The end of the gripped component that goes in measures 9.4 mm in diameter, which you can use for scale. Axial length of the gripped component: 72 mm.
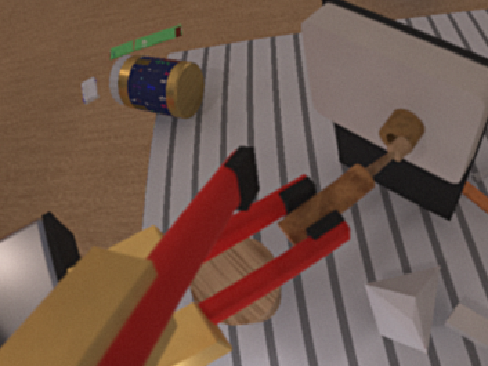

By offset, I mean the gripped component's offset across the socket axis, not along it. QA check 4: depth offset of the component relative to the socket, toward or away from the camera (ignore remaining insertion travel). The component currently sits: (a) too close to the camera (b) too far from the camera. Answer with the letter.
a

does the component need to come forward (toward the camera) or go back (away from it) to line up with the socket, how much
back, 6 mm

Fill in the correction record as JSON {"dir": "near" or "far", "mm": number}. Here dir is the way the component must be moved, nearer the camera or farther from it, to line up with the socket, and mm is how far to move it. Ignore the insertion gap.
{"dir": "far", "mm": 6}

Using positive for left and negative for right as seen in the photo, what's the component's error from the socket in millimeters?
-5 mm

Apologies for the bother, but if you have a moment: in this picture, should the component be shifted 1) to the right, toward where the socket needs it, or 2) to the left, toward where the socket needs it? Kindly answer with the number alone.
2

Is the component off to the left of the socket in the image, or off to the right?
It's off to the right.

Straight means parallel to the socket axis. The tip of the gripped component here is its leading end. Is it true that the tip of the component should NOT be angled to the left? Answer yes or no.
no

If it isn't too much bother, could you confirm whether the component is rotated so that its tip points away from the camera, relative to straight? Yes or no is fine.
No

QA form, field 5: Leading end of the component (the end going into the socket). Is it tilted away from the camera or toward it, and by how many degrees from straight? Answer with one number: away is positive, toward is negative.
-6°

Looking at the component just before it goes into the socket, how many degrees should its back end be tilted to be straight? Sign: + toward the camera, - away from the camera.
+6°
